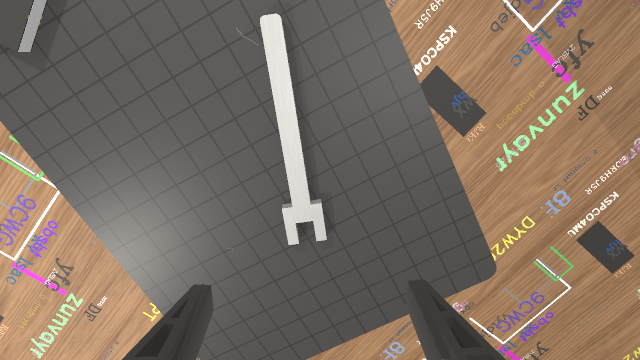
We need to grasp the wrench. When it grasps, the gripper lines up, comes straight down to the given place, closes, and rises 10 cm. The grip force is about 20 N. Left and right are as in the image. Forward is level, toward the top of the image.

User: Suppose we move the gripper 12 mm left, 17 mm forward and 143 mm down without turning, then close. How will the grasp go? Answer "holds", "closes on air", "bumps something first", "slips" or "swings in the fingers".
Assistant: holds

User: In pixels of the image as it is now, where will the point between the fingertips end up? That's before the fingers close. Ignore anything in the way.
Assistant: [290, 144]

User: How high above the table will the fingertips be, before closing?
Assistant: 3 mm
